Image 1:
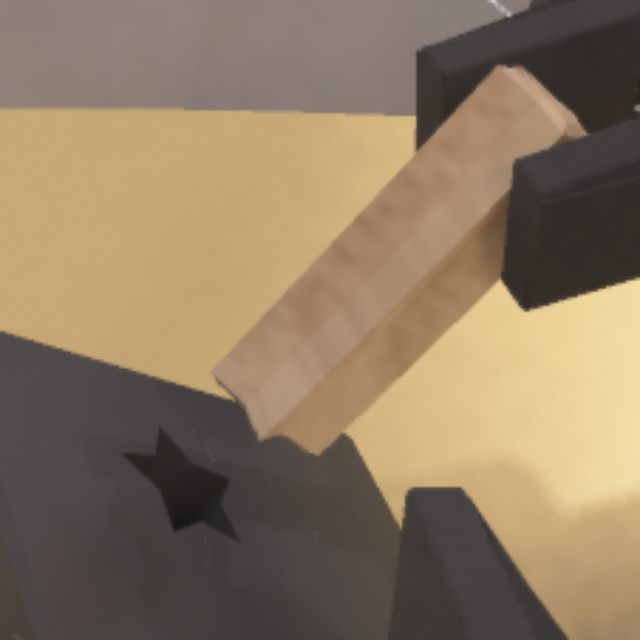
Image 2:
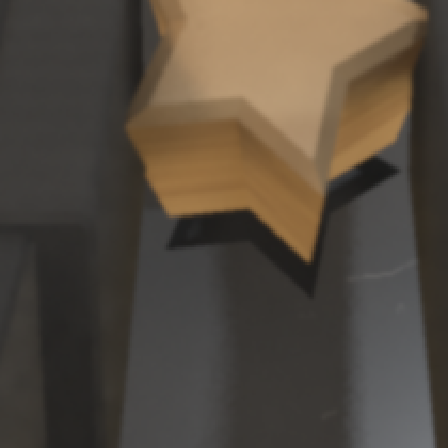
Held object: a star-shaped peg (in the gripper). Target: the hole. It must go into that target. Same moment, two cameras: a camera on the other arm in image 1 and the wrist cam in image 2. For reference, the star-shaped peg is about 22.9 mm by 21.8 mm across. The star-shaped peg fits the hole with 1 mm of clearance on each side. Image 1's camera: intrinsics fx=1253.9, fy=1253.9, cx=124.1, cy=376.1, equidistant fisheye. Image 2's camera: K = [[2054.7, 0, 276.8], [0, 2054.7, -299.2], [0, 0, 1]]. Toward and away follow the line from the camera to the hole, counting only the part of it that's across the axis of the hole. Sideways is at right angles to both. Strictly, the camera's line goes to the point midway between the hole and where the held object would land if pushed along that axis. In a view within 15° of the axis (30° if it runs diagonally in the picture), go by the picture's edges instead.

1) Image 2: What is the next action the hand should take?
It's lined up and straight, so push it straight in.
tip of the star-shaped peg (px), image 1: (262, 408)
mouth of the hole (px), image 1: (186, 486)
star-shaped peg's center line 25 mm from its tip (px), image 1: (363, 305)
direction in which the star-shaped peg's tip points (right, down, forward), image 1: [-0.59, 0.65, 0.47]
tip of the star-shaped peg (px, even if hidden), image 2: (270, 143)
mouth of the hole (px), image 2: (271, 170)
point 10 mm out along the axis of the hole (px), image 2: (271, 160)
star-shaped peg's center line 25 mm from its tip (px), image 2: (269, 108)
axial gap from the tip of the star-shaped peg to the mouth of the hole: 20.9 mm
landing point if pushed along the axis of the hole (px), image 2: (271, 166)
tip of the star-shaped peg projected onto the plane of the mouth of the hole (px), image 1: (184, 486)
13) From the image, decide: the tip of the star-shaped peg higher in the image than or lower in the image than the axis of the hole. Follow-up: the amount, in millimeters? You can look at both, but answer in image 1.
0.3 mm higher
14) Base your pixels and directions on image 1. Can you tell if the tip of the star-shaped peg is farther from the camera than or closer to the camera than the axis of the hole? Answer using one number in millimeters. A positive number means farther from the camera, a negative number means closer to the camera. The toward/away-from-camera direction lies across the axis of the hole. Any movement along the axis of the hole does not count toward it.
-0.4
